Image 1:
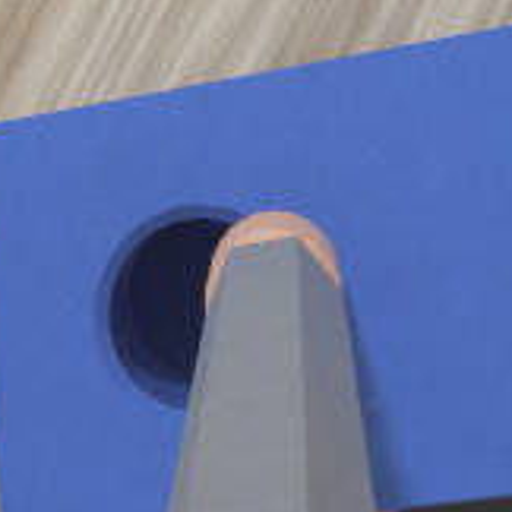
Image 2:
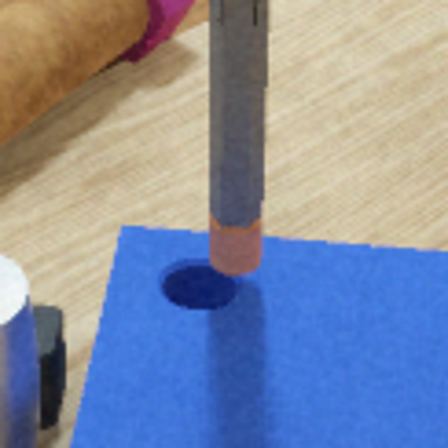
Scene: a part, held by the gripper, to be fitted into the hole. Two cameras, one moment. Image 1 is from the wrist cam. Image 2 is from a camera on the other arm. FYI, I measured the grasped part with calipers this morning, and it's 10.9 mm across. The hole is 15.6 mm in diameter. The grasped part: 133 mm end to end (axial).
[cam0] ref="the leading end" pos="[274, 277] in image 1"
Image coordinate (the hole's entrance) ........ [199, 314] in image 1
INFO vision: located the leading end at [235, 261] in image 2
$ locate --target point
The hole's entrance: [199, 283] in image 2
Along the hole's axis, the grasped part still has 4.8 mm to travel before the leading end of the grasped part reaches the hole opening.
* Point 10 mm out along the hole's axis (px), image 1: [195, 323]
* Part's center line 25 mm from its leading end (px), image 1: [273, 329]
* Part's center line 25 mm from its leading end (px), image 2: [236, 167]
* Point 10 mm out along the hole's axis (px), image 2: [201, 244]
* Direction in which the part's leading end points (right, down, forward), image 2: [0.04, 0.79, 0.62]
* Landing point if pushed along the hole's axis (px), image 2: [234, 280]
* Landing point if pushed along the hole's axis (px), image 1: [274, 273]
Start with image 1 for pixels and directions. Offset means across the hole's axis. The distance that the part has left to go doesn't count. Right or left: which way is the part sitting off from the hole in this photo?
right
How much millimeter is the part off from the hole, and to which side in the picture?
6 mm to the right
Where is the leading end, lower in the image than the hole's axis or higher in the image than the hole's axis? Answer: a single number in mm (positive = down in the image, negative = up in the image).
-3
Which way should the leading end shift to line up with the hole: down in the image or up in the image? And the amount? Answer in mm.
3 mm down
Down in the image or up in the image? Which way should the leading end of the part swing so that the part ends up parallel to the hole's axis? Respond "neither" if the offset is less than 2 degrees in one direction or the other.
Down
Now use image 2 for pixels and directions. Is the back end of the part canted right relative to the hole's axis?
No
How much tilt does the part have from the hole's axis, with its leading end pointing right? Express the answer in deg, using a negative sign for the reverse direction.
2
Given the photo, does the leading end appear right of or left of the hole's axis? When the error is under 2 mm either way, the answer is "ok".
Right
